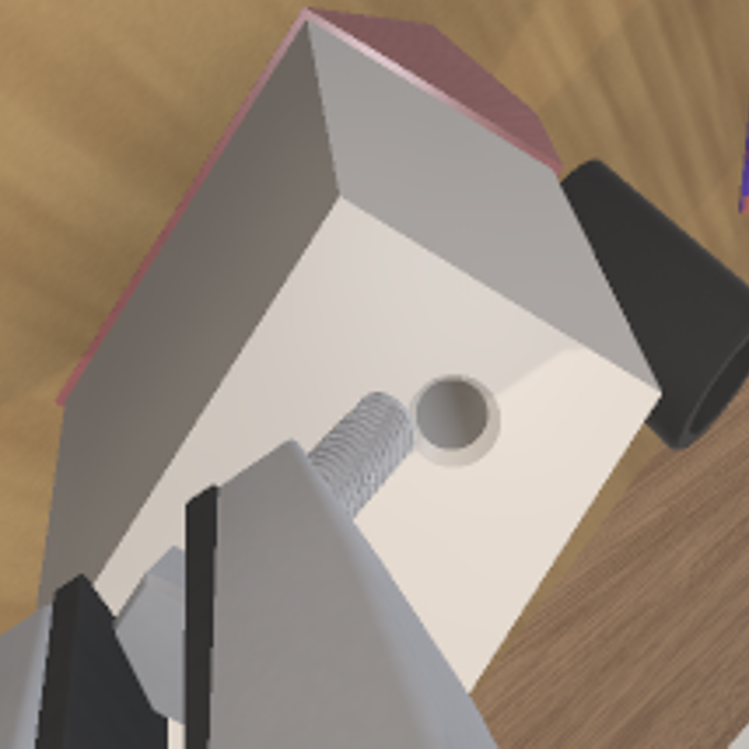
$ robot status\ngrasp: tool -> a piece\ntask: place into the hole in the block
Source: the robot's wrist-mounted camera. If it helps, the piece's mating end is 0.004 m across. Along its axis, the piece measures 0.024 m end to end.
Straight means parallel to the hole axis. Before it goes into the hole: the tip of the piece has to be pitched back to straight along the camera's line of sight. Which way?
Toward the lens
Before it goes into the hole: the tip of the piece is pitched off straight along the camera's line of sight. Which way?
Away from the lens
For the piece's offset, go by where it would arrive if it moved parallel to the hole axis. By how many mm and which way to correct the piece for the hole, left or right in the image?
4.1 mm right
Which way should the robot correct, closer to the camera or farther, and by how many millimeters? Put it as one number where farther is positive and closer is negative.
+5.6 mm
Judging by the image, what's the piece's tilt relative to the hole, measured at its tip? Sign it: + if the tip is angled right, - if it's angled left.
30°
